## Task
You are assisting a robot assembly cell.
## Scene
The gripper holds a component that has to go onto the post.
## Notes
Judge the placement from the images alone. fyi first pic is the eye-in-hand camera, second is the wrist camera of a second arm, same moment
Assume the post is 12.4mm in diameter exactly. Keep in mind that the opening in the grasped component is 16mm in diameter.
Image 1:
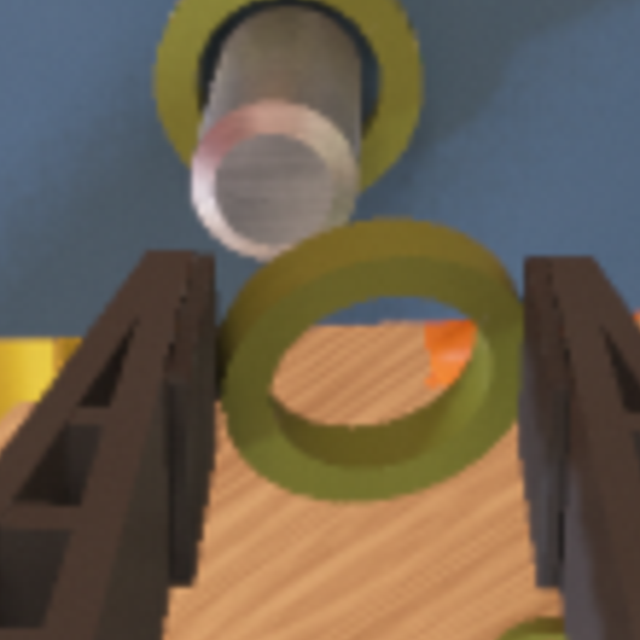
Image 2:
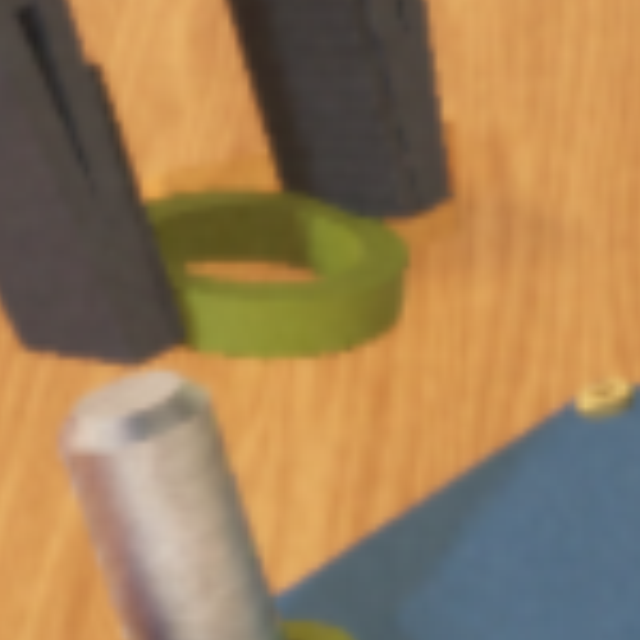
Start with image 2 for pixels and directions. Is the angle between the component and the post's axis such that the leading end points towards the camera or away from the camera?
away
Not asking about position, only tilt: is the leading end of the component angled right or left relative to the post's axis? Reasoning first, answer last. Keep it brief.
Leading end at (251, 301)
10 mm back along its center line: (260, 174)
If it were straight, that would be at (214, 176)
The difference has a component of 43.9 px right
At about 13.59 px/mm, that's 43.9 / 13.59 = 3.2 mm
Its back end leans asin(3.2 / 10) = 19° that way, so its leading end points left
So: left
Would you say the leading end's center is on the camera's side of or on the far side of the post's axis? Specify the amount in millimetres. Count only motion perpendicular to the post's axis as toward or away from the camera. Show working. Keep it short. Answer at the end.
Image 2: leading end at (251, 301), post at (126, 395)
Image 1: leading end at (369, 343), post at (273, 190)
Let g be the gap along the axis, d the offset away from image 2's camera, and s the offset to the right in image 2
s ≈ 11.3 mm
In image 2 it looks 3.9 mm out along the axis: 0.95 g + 0.31 d - 0.01 s = 3.9
In image 1 it looks 10.0 mm out along the axis: 0.34 g - 0.85 d + 0.39 s = 10.0
Solving: g = 5.6 mm, d = -4.3 mm
So: camera's side, 4.3 mm
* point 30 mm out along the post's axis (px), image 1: (248, 362)
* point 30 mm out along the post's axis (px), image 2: (5, 23)
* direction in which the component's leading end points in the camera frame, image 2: [-0.06, 0.88, 0.48]
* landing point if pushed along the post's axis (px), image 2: (272, 368)
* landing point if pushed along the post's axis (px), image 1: (369, 312)
